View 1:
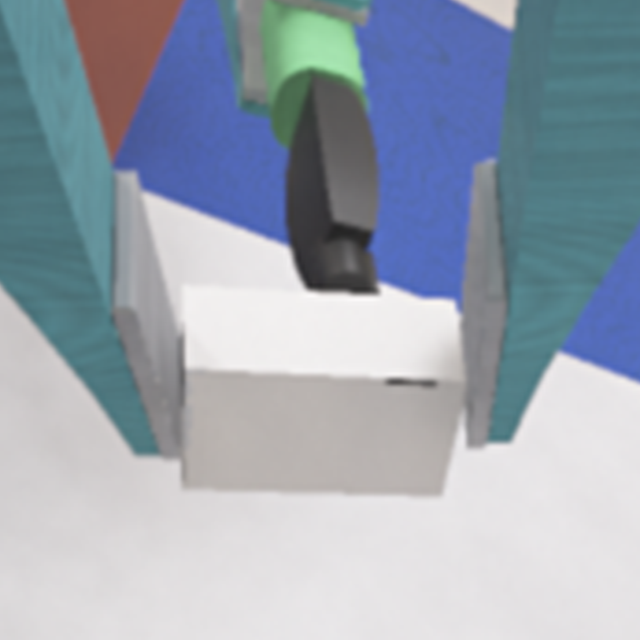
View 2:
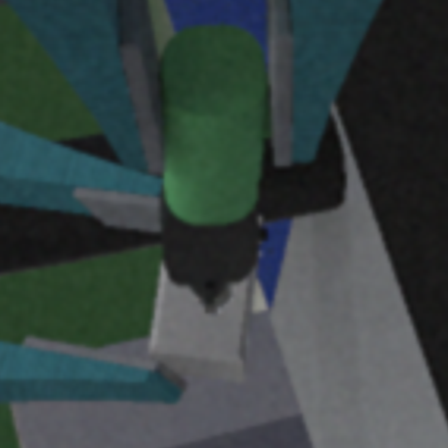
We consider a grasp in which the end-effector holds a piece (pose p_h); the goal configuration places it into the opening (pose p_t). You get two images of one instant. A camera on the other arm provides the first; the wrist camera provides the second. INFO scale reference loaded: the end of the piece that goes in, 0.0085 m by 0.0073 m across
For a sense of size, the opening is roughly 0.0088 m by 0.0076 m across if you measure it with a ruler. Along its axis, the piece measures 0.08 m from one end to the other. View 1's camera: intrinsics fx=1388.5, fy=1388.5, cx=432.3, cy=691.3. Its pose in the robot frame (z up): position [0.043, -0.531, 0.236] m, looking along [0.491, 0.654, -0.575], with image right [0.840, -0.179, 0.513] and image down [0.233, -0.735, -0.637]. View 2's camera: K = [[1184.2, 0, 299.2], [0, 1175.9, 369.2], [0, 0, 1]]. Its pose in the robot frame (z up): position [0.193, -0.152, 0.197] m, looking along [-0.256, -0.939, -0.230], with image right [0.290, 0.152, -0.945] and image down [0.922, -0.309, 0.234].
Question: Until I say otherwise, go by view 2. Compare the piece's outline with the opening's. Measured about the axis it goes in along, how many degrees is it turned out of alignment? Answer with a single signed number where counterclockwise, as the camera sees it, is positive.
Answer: +12 degrees

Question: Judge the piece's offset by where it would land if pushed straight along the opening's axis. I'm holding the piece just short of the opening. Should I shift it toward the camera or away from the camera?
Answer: I should shift it away from the camera.

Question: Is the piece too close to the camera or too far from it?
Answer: Too close

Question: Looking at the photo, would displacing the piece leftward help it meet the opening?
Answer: No

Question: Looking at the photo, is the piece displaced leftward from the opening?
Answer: Yes

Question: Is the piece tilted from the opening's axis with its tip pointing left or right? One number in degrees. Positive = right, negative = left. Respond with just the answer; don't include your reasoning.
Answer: -2

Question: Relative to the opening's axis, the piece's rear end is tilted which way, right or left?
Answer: Right
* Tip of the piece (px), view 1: (345, 293)
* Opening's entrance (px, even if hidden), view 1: (326, 362)
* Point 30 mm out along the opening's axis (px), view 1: (311, 221)
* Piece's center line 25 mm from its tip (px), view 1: (330, 190)
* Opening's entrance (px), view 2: (214, 290)
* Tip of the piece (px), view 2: (207, 282)
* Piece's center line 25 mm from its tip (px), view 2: (209, 233)
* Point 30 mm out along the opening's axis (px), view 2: (210, 234)
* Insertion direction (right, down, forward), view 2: [-0.04, 0.28, 0.96]
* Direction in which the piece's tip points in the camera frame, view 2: [-0.09, 0.28, 0.96]
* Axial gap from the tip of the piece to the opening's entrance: 13.6 mm
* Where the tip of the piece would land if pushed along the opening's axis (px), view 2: (209, 305)
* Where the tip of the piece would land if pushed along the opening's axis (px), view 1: (354, 360)

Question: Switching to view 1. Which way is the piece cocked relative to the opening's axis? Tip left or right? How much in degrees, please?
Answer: 1° right

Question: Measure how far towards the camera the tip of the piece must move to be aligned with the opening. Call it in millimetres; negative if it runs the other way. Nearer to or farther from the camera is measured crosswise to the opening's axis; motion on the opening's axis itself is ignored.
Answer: 0.2
